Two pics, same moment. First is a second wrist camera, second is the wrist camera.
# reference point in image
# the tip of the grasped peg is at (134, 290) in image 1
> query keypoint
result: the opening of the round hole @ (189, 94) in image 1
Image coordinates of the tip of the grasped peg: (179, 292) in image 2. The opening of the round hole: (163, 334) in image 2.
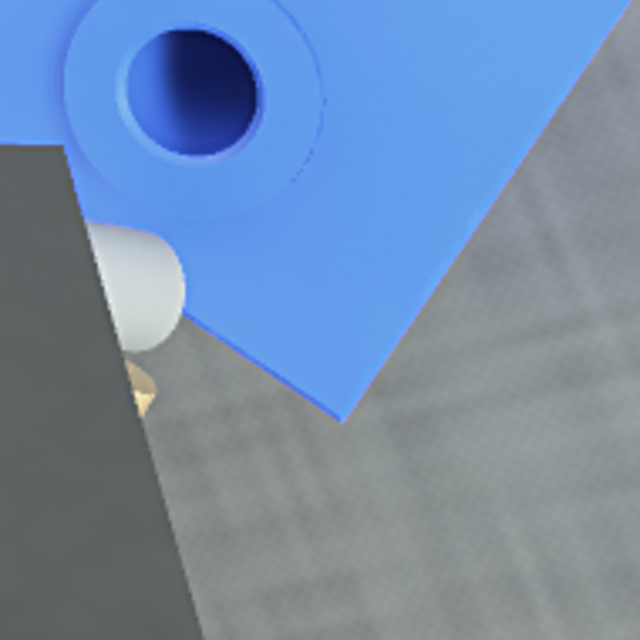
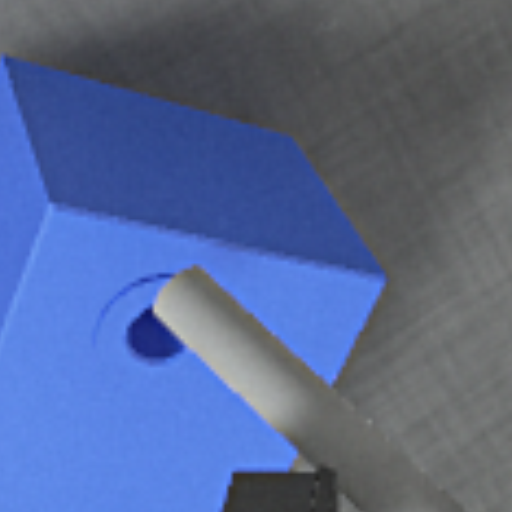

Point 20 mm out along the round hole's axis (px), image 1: (126, 153)
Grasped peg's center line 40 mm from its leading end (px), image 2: (391, 490)
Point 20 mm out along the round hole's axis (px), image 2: (198, 421)
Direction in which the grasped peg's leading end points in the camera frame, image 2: [-0.71, -0.60, 0.36]
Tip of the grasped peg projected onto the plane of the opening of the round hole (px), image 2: (164, 257)
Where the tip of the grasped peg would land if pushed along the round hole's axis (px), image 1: (161, 258)

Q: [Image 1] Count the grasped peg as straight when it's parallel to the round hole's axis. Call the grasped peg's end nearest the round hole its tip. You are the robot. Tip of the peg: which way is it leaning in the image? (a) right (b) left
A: a

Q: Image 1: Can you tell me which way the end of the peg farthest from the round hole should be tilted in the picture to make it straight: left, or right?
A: Right

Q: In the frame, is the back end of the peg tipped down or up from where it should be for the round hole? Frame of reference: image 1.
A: up

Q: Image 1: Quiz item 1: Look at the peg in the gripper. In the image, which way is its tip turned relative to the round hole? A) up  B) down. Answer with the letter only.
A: B

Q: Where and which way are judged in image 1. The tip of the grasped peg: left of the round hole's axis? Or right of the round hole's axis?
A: Left

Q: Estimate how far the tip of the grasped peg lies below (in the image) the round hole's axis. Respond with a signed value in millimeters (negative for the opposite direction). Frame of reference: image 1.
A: 13

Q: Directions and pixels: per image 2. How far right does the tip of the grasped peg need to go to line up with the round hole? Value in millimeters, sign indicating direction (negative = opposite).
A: -4
